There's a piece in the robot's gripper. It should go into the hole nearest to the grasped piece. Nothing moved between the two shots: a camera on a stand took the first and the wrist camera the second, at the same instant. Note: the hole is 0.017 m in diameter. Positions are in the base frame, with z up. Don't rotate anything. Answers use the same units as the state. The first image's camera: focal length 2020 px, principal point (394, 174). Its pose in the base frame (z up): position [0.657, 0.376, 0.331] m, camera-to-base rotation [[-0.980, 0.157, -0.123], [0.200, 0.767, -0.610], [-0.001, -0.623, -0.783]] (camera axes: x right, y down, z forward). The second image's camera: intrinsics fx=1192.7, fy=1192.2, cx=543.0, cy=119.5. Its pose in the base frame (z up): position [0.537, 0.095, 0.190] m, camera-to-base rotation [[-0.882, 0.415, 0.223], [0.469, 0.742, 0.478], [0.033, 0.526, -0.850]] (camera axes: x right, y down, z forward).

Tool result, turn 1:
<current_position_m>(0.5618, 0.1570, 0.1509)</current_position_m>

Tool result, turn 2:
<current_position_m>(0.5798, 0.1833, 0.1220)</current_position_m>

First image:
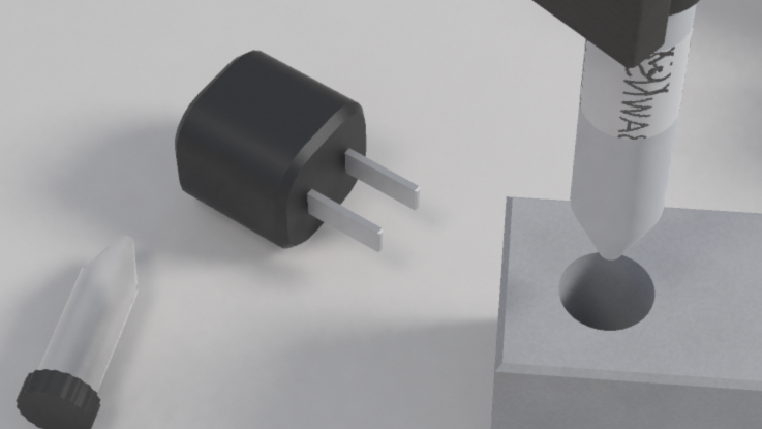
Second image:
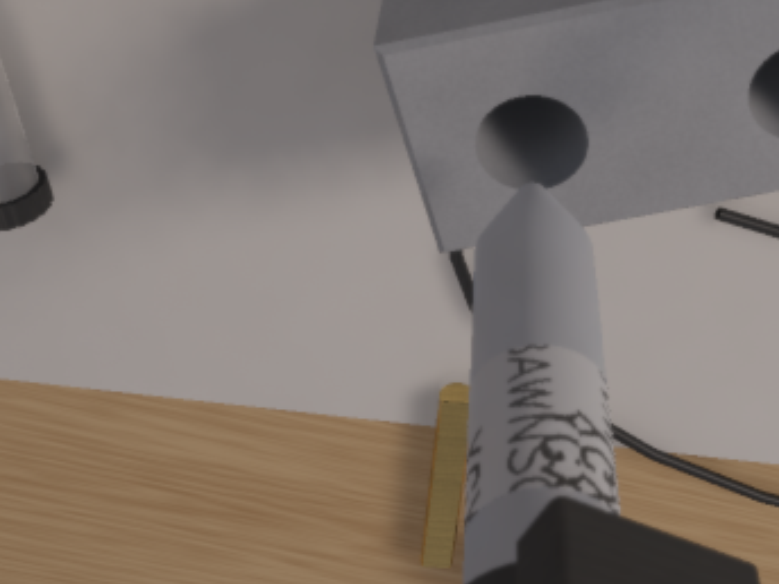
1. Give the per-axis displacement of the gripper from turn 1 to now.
(0.0180, 0.0263, -0.0289)
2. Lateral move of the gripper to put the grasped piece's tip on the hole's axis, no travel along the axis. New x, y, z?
(0.5794, 0.1831, 0.1220)
